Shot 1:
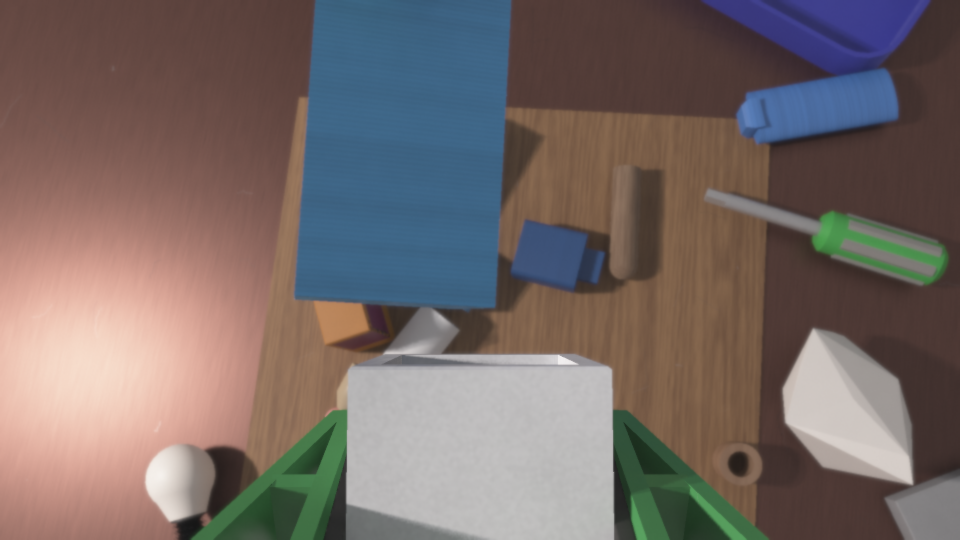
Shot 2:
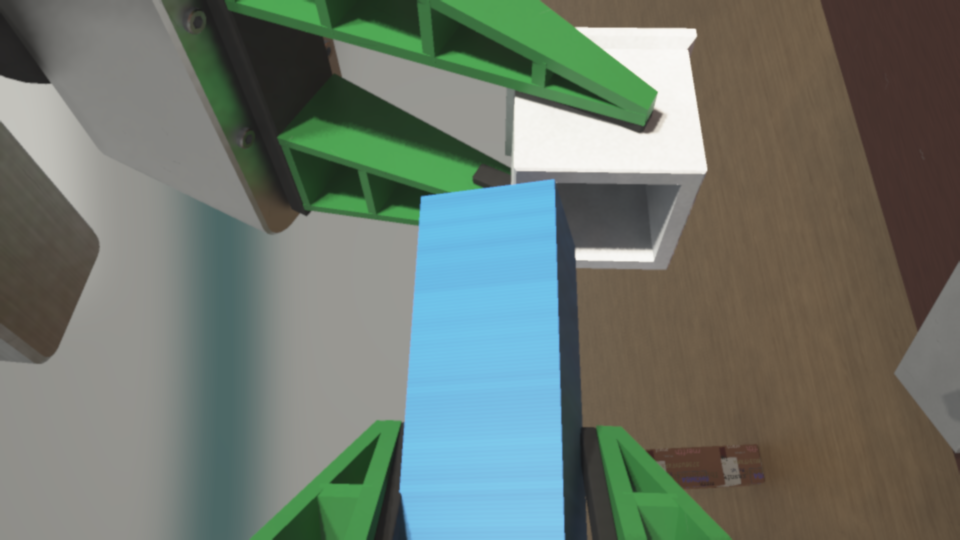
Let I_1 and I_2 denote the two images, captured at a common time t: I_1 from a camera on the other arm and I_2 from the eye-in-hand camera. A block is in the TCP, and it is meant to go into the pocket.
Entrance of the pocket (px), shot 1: (479, 359)
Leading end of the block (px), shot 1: (385, 303)
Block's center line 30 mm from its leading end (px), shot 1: (401, 60)
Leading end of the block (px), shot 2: (502, 222)
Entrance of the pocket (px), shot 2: (598, 225)
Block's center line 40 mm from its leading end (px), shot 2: (499, 462)
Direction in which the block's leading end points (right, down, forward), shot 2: [0.02, -0.89, 0.46]
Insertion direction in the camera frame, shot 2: [0.03, -0.86, 0.51]
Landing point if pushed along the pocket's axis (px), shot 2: (503, 186)
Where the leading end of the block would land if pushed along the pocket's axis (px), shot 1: (385, 367)
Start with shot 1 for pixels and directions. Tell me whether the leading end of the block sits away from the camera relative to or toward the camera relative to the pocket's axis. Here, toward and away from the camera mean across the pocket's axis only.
Toward
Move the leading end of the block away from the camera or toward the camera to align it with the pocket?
Away
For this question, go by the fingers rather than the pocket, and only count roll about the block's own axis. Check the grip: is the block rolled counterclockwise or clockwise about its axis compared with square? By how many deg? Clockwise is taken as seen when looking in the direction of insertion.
Counterclockwise, 14°
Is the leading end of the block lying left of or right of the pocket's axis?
Left
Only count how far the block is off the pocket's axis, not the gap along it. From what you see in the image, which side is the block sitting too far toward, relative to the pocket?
The left
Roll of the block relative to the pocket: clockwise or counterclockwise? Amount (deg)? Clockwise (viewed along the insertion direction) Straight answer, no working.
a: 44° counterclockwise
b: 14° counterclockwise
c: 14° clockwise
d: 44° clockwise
b
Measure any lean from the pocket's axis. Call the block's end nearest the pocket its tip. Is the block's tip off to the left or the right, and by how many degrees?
The left, 3°
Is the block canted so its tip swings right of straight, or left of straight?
Left
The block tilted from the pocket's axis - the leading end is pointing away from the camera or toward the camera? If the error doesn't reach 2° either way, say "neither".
neither
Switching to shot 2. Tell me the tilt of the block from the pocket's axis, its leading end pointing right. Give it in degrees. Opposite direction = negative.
0
